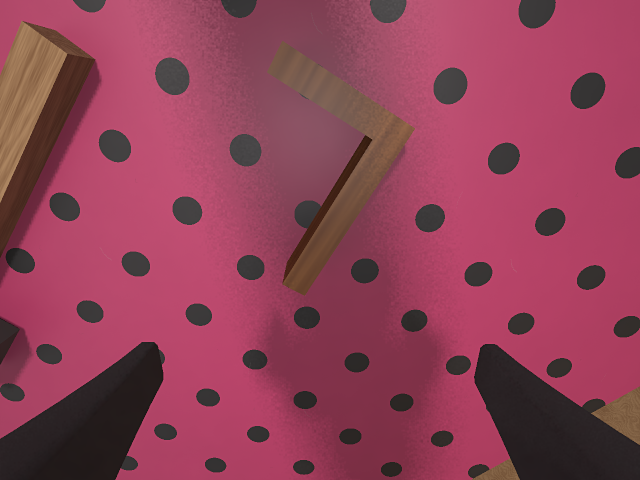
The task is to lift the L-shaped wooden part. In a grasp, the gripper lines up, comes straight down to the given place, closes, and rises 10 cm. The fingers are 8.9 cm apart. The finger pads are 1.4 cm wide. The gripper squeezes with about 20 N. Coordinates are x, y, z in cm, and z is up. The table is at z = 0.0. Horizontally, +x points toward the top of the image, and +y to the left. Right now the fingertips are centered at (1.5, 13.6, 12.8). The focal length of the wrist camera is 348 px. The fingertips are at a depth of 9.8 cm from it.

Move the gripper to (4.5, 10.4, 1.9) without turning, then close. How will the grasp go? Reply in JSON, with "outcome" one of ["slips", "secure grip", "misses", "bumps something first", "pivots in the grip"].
{"outcome": "secure grip"}

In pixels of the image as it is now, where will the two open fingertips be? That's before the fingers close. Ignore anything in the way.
(297, 179) and (461, 180)

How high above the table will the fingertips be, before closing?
1.9 cm
